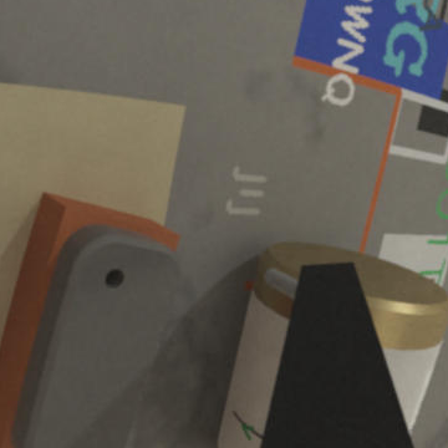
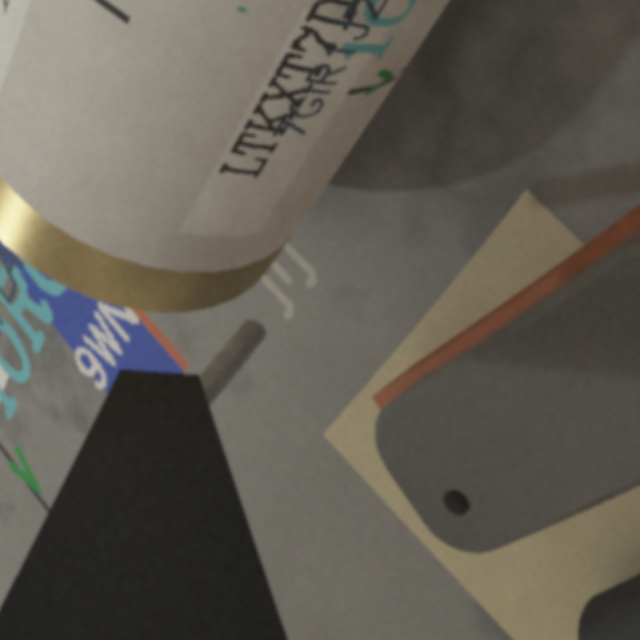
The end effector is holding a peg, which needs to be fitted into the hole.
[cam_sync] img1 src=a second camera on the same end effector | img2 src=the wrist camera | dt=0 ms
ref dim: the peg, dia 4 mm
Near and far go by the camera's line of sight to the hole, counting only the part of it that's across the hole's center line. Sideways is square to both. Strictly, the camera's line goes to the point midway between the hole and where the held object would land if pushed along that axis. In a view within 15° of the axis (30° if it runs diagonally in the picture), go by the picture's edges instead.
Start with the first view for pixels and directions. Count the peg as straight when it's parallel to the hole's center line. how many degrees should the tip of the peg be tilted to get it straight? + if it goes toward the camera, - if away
+16°
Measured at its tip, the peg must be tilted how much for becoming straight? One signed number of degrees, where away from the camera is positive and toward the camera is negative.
-16°
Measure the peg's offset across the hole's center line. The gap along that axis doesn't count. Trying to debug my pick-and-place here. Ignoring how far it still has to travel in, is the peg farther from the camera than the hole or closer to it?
Farther
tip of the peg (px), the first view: (271, 276)
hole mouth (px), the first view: (114, 279)
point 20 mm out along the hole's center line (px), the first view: (162, 315)
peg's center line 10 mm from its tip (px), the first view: (290, 287)
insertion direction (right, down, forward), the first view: [-0.65, -0.35, 0.67]
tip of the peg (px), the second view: (254, 329)
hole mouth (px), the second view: (456, 503)
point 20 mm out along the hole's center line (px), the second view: (382, 576)
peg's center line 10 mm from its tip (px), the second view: (221, 370)
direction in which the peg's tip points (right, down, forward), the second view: [0.53, -0.49, 0.69]
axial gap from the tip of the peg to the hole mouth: 5.2 mm
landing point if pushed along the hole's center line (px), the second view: (275, 317)
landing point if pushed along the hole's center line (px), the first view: (258, 269)
